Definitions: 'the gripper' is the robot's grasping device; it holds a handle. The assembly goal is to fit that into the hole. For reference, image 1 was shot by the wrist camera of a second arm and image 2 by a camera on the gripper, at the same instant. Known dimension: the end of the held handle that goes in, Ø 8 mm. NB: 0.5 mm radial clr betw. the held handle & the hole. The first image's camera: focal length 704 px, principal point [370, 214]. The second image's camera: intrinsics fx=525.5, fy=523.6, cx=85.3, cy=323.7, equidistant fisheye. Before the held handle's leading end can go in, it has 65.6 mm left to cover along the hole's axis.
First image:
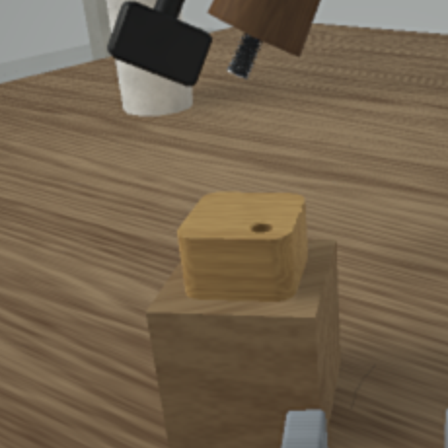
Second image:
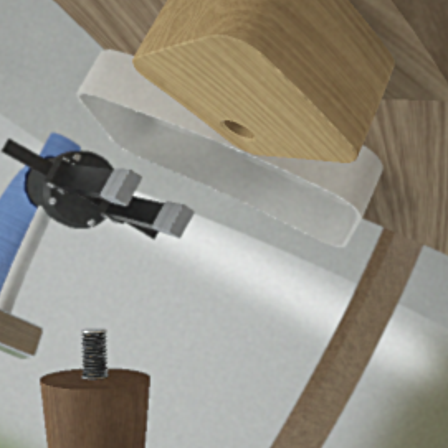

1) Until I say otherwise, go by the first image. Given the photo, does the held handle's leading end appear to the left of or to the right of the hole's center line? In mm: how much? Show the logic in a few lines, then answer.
Tip at [237, 75], hole at [262, 226]
Gap along the axis ≈ 65.6 mm
Pushed straight in, it lands at [253, 251]
Its miss has a component of 10.8 px left
Scale that way ≈ 2.65 px/mm
Offset = 10.8 / 2.65 = 4.1 mm
So: left, 4.1 mm
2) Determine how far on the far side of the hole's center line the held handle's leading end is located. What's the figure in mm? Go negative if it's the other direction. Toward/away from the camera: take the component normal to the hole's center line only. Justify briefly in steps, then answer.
The first image: tip at [237, 75], hole at [262, 226]
The second image: tip at [94, 329], hole at [238, 131]
Let g be the gap along the axis, d the offset away from the first image's camera, and s the offset to the right in the first image
s ≈ -4.1 mm
In the first image it looks 50.6 mm out along the axis: 0.91 g + 0.42 d = 50.6
In the second image it looks 67.9 mm out along the axis: 0.94 g - 0.33 d + 0.11 s = 67.9
Solving: g = 65.3 mm, d = -21.1 mm
So: -21.1
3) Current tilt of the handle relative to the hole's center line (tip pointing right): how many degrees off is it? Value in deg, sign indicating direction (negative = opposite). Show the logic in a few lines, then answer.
Tip at [237, 75]
20 mm back along its center line: [261, 18]
If it were straight, that would be at [231, 12]
The difference has a component of 29.8 px right
At about 3.15 px/mm, that's 29.8 / 3.15 = 9.5 mm
Its back end leans asin(9.5 / 20) = 28° that way, so its tip points left
So: -28
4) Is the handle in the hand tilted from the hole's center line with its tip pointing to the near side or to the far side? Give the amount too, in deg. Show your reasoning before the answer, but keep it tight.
If it were straight, the handle would be seen about 77° from end-on
It's seen about 84° from end-on
Its back end leans 84 - 77 = 7° to the far side, so its tip points to the near side
So: near side, 7 degrees
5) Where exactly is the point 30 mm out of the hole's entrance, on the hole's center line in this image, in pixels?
[256, 155]
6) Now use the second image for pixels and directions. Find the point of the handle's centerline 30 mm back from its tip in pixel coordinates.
[96, 428]
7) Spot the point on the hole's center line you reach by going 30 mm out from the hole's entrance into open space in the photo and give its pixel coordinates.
[187, 229]
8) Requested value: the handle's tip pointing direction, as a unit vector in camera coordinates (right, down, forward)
[-0.02, -1.00, -0.10]
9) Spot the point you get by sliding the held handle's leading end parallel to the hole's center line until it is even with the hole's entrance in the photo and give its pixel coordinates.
[197, 134]
